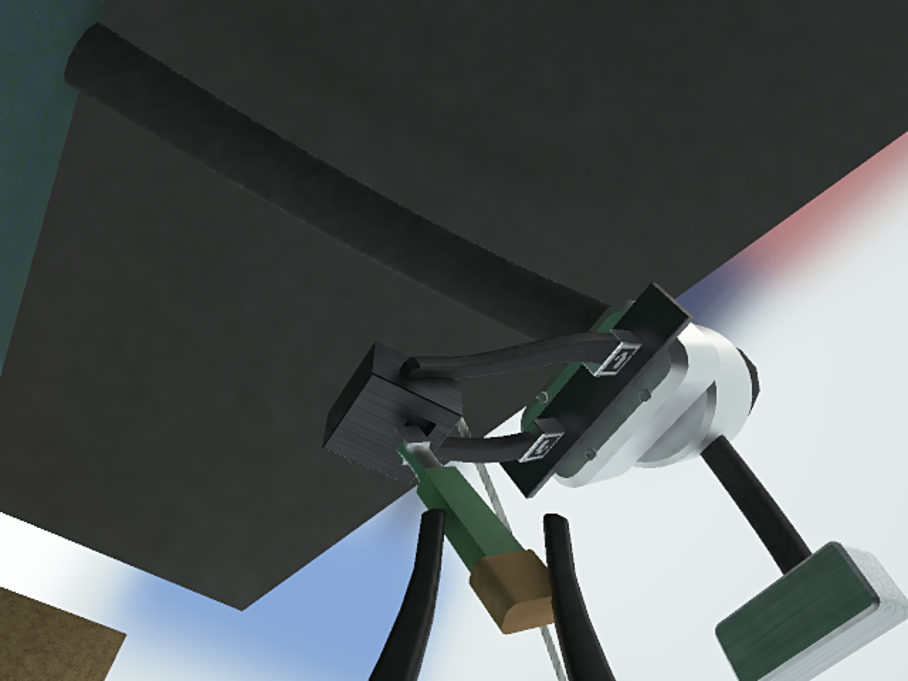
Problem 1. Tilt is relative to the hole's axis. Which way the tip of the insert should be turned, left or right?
It should be turned to the right.
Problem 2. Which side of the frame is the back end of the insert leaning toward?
Right
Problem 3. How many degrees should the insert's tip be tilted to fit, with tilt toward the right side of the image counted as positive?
24°
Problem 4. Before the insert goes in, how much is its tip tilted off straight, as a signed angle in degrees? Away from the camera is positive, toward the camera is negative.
+4°
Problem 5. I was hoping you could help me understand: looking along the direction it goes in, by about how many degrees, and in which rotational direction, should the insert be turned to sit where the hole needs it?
16° clockwise
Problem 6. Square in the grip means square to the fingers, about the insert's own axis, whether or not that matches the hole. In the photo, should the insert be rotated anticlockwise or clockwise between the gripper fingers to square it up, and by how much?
It should be rotated 14° anticlockwise between the fingers.
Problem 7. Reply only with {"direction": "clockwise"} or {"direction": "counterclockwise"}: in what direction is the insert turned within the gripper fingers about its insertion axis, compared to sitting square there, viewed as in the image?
{"direction": "clockwise"}
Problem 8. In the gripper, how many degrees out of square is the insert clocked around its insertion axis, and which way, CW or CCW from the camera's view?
14° CW
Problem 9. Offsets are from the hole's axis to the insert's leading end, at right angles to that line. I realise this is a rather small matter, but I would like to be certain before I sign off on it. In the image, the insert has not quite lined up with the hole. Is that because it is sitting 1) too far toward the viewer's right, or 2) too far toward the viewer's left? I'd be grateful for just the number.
2
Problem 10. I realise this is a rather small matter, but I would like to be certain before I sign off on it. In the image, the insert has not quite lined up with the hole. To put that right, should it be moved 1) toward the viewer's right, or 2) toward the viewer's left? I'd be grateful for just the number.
1
